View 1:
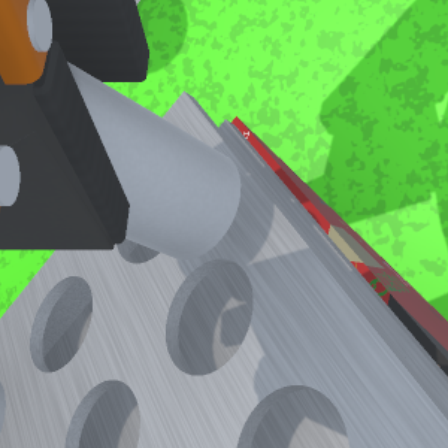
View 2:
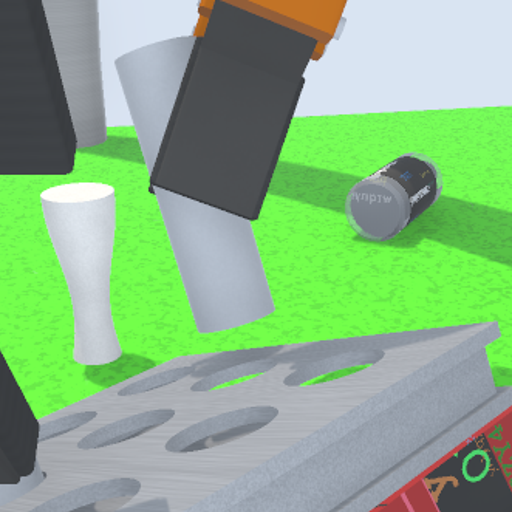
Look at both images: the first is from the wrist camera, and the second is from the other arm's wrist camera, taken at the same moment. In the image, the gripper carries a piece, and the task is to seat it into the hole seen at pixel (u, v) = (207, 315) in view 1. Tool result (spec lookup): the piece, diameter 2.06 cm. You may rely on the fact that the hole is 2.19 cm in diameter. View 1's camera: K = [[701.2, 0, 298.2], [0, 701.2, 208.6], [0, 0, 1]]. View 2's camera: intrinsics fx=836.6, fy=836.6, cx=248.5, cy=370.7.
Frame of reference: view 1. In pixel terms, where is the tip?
(197, 205)
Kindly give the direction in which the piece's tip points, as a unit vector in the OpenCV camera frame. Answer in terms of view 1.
[0.59, 0.34, 0.73]
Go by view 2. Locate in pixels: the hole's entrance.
(234, 374)
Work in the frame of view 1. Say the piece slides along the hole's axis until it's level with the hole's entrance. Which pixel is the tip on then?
(234, 224)
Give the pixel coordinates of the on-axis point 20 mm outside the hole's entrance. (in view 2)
(208, 294)
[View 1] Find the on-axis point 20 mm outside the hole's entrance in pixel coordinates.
(122, 284)
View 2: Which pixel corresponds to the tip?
(236, 319)
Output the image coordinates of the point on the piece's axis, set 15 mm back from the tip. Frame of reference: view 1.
(133, 173)
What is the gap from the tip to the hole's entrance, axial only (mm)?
10.1 mm
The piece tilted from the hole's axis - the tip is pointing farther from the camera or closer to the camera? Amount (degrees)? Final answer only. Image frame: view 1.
Farther, 2°
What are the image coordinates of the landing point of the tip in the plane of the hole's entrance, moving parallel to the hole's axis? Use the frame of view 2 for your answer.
(248, 357)
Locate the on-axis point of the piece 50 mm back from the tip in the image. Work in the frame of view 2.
(178, 124)
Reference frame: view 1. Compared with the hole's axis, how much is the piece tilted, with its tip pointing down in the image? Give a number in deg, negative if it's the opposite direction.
-1
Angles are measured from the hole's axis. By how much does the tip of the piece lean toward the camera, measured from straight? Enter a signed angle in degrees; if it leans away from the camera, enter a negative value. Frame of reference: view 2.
-2°
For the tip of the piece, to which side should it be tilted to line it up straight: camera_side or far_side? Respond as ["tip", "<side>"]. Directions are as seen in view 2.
["tip", "camera_side"]
